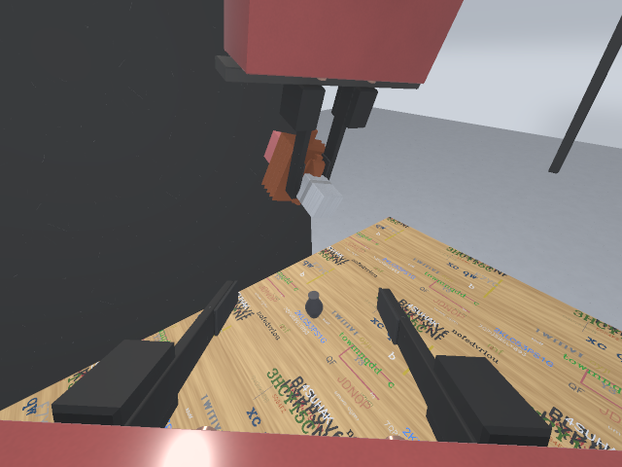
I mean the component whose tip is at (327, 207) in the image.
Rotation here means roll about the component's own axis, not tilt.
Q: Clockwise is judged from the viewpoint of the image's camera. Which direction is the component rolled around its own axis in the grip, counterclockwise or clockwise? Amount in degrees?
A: 13.9 deg clockwise
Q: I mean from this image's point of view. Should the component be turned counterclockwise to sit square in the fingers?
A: Yes
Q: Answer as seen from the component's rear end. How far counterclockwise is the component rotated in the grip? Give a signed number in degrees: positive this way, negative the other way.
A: 13.9
